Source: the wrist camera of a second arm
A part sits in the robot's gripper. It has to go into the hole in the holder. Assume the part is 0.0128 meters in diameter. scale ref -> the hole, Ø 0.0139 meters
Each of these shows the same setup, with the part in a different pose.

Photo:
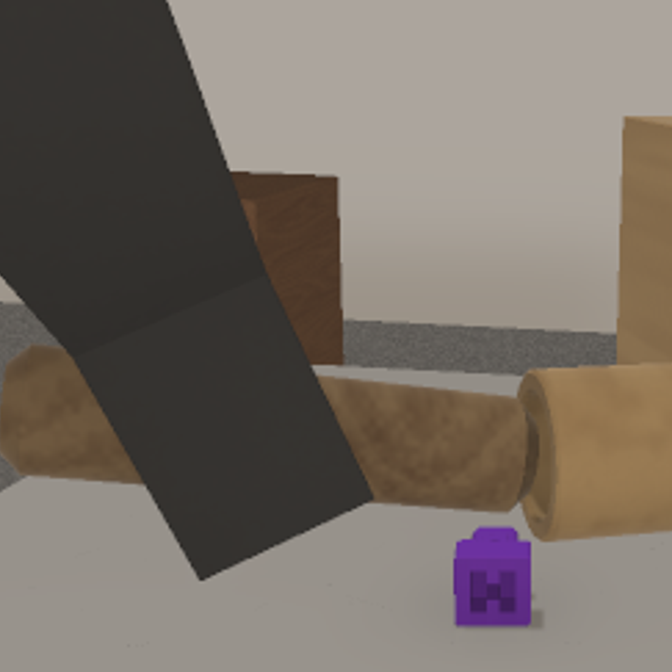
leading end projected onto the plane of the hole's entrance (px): [534, 456]
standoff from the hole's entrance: 0.8 mm

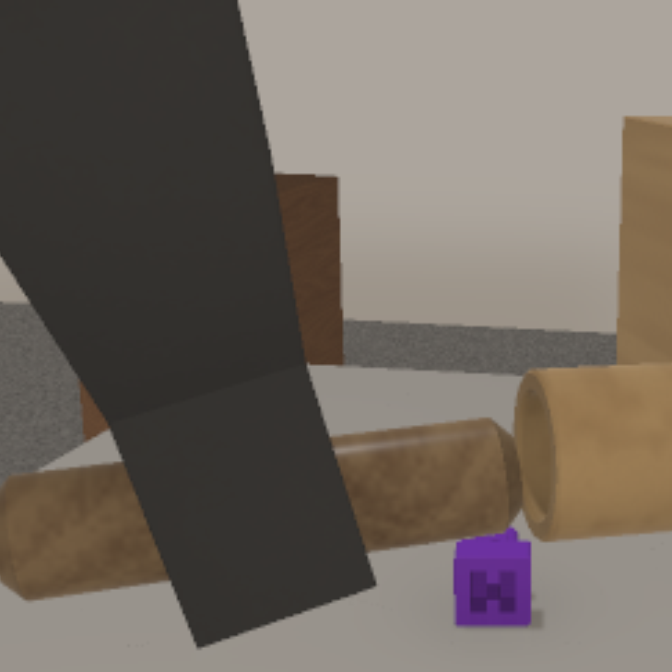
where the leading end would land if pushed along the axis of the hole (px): [533, 471]
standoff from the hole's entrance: 2.3 mm

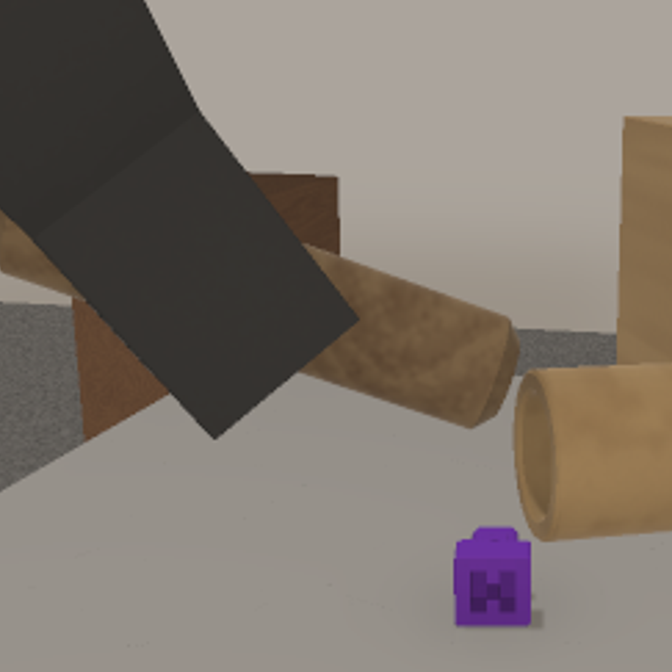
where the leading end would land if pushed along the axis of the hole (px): [533, 377]
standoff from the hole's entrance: 3.1 mm

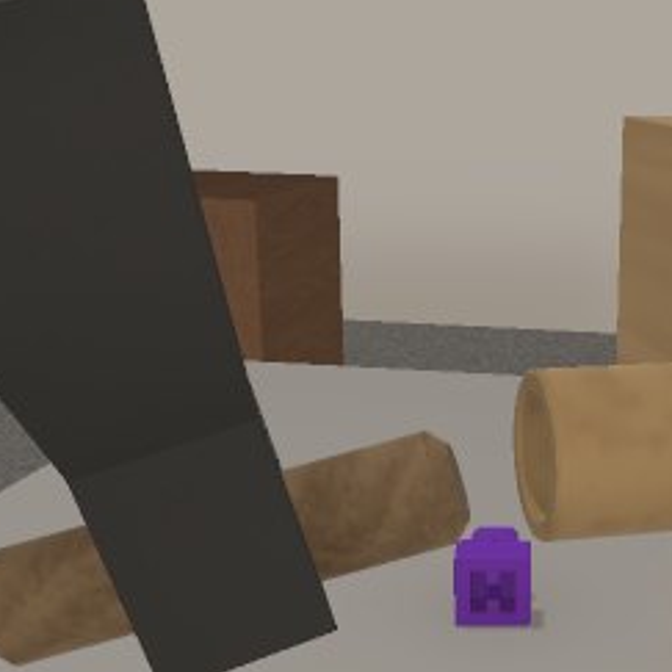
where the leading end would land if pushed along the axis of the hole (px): [534, 476]
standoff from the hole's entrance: 8.5 mm

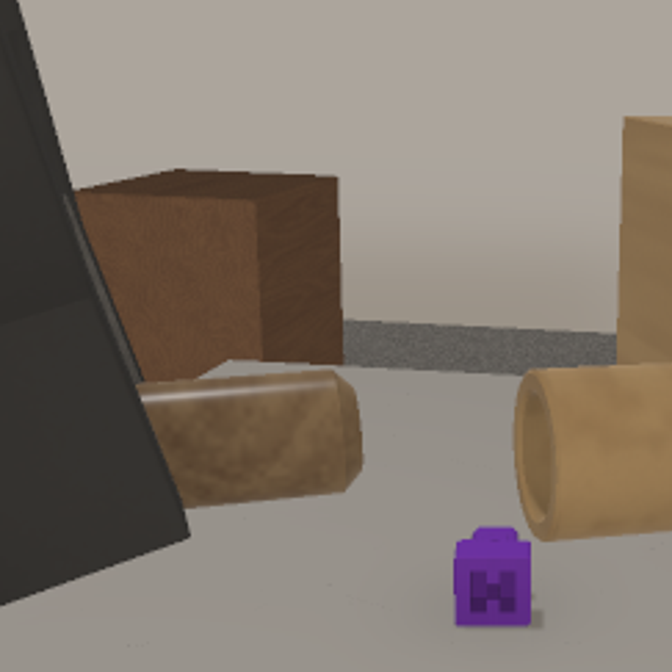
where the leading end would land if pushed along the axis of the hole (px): [539, 418]
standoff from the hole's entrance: 19.5 mm

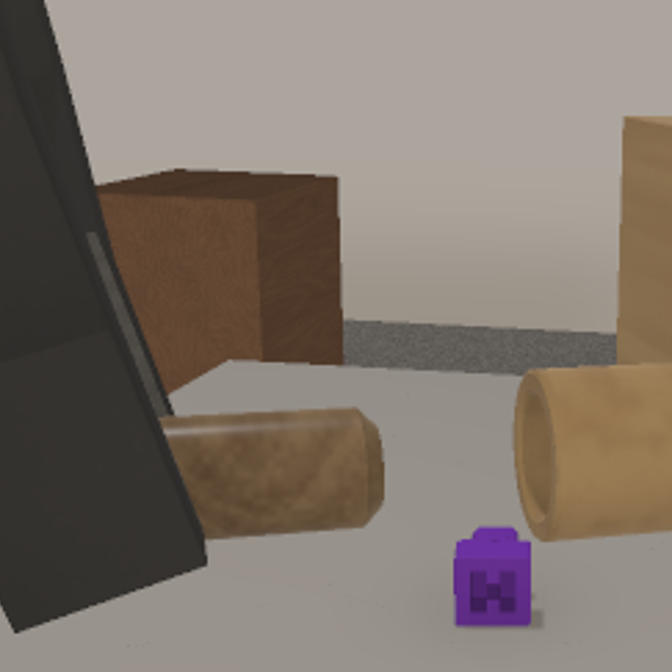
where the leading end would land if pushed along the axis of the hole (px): [533, 456]
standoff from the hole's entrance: 17.1 mm

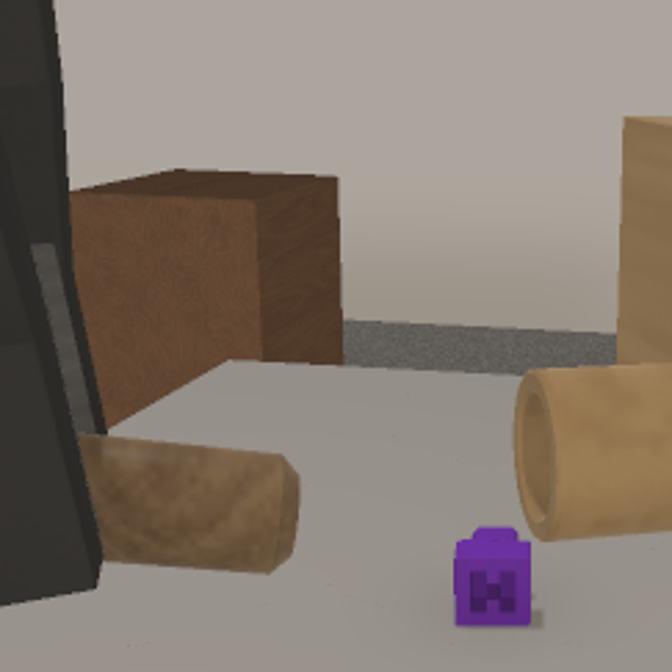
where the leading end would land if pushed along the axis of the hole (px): [530, 498]
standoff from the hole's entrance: 25.8 mm

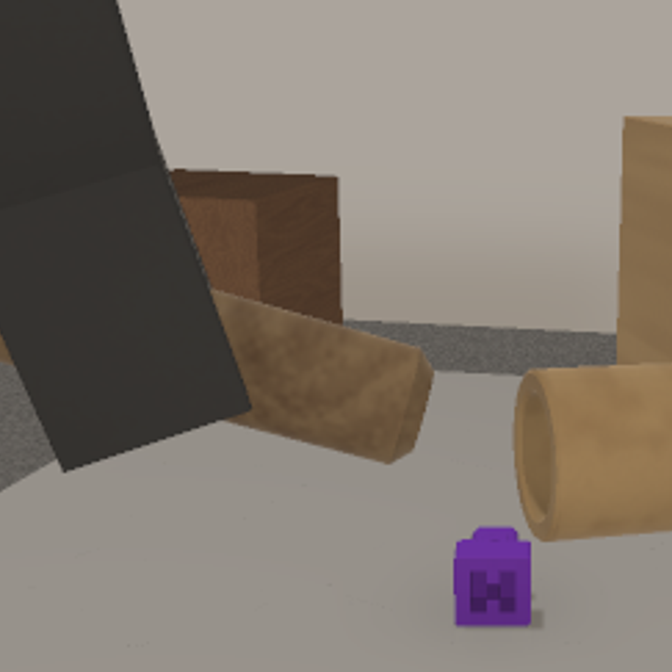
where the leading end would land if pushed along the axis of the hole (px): [534, 405]
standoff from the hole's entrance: 12.2 mm
